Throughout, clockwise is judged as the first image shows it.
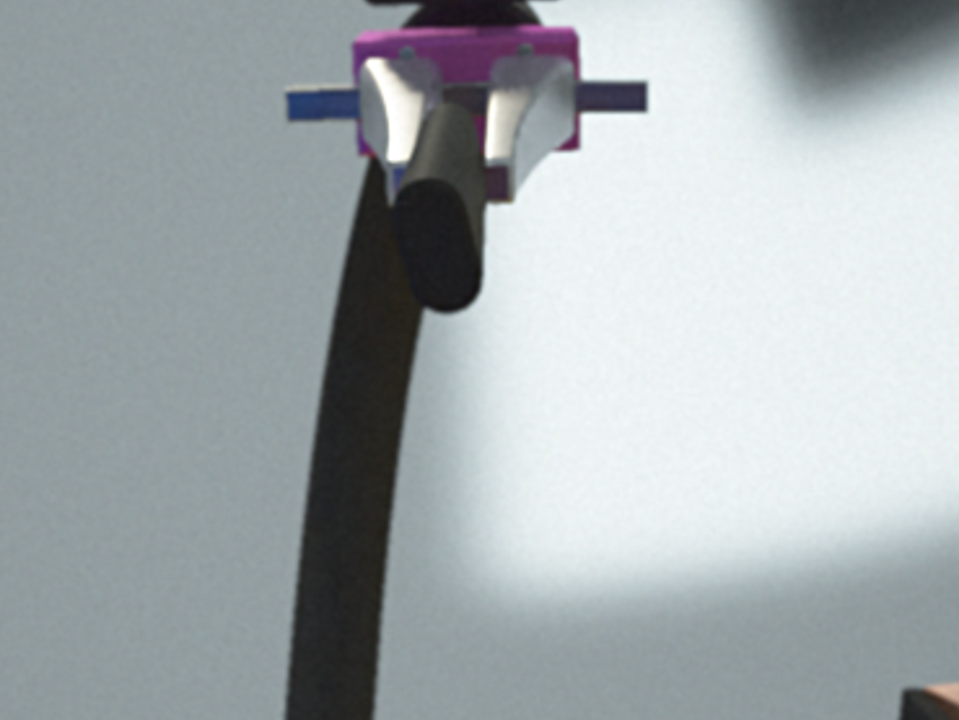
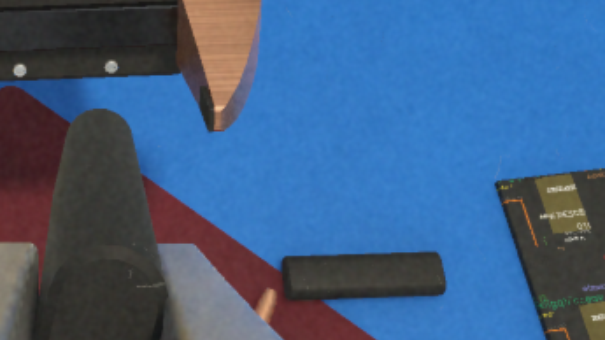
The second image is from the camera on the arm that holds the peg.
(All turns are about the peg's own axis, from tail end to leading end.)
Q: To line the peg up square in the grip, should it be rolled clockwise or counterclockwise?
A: clockwise
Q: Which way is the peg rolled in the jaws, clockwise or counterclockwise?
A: counterclockwise
